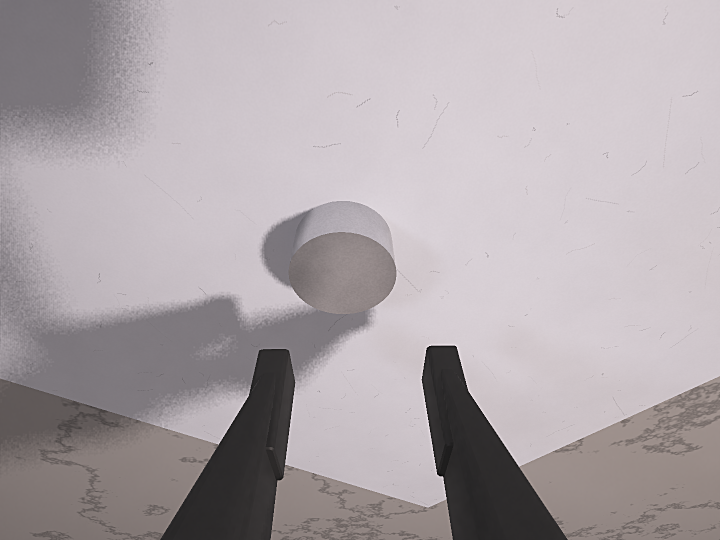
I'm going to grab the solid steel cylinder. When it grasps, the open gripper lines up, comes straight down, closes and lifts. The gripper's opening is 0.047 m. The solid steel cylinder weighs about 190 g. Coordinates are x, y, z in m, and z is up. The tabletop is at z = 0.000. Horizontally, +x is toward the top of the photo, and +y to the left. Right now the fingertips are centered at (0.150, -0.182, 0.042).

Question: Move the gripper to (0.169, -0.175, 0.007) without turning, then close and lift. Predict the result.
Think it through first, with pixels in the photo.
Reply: Open fingertips: (280, 264) and (399, 261)
Their height above the table: 0.007 m
Way in: clear.
The fingers overlap it by 0.014 m from their tips.
Width at the pads: 0.038 m
Once gripped, the pads press on it head-on.
Weight: about 190 g
Center of mass: (343, 259), 0.004 m horizontally from the middle of where it's gripped
The pads can hold that.
Answer: It's held firmly, and lifts cleanly.

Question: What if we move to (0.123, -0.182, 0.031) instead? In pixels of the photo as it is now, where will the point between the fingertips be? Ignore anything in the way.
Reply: (358, 383)
